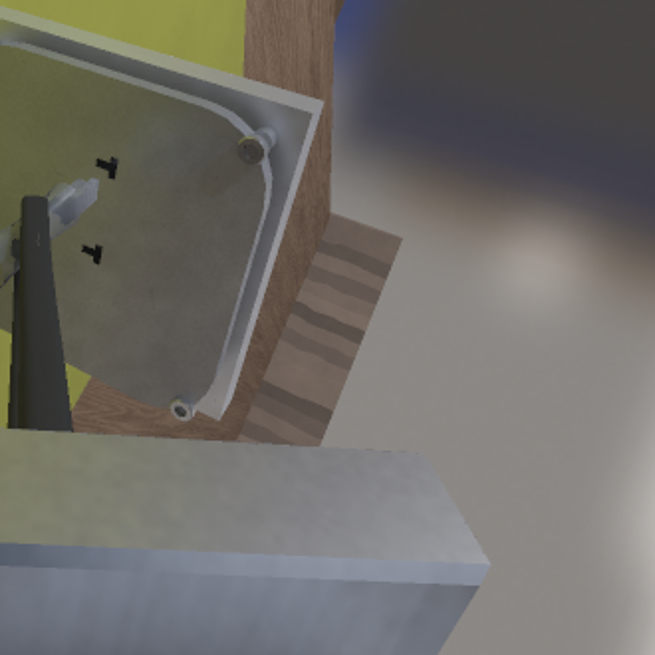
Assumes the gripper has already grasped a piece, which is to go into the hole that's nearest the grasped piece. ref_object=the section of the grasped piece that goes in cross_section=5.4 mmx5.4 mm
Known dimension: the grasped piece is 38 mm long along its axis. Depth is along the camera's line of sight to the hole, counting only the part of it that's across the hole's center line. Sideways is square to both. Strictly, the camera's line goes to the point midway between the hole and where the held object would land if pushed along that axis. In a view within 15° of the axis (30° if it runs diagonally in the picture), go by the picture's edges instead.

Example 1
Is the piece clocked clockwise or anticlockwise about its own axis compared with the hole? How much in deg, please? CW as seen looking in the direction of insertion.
0.0°

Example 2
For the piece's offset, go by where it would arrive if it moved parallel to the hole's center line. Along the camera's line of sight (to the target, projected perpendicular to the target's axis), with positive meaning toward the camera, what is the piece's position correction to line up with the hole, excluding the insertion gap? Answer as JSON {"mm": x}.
{"mm": -1.2}

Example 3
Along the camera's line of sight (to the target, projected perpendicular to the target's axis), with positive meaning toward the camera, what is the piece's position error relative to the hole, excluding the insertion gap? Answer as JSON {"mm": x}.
{"mm": 1.2}

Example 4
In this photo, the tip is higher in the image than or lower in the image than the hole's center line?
Lower

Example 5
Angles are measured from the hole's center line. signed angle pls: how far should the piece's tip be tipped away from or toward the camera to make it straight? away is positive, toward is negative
+4.6°
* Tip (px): (88, 185)
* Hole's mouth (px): (106, 165)
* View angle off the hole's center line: 35.0°
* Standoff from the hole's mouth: 12.1 mm
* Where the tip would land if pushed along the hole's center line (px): (113, 168)
